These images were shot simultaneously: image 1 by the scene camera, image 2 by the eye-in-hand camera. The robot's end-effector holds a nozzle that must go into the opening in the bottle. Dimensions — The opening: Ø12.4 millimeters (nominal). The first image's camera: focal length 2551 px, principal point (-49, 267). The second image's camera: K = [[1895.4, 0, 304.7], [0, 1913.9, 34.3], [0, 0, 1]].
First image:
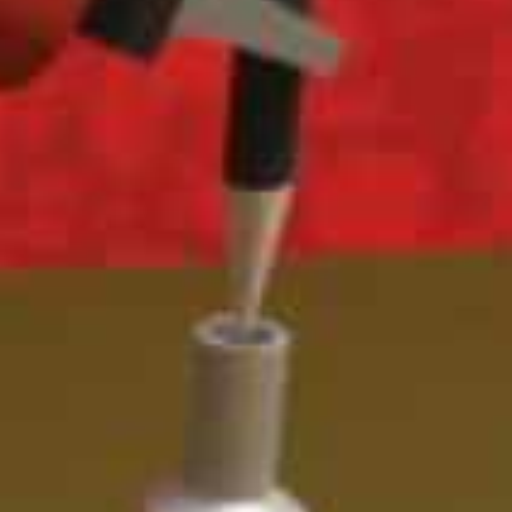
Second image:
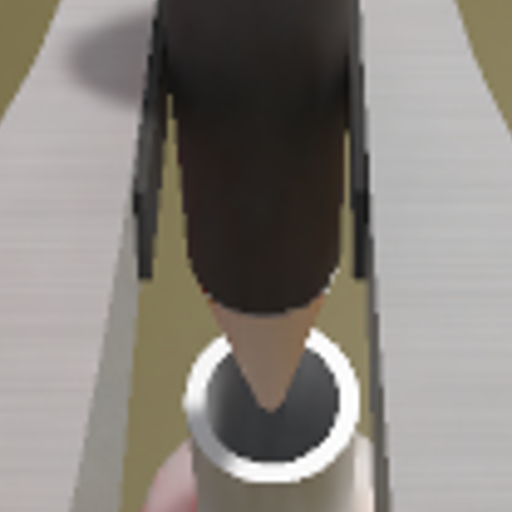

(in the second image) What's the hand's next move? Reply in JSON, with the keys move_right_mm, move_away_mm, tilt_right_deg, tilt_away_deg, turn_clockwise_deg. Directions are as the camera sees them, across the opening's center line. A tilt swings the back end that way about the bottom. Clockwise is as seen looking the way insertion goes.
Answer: {"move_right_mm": 0.2, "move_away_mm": -0.1, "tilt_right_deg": 0, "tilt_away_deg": 0, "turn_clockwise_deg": 0}

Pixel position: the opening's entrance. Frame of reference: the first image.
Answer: (241, 333)

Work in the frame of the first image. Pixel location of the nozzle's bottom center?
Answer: (241, 332)

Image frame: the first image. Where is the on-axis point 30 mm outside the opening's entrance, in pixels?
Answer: (257, 166)

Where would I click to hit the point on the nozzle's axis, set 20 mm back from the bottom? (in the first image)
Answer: (252, 221)

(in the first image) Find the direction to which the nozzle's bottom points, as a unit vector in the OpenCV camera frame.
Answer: [-0.06, 0.95, 0.32]

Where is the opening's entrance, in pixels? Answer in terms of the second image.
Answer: (272, 399)

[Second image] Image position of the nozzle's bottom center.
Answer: (270, 397)

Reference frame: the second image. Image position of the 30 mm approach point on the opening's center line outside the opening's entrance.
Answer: (267, 235)

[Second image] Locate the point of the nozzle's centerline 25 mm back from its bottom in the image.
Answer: (265, 263)

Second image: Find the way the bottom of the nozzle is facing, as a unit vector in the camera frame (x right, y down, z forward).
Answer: [0.00, 0.58, 0.82]

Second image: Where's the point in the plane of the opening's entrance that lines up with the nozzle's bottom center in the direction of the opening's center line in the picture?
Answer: (270, 398)

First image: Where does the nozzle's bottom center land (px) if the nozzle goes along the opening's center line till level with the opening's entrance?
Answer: (241, 333)
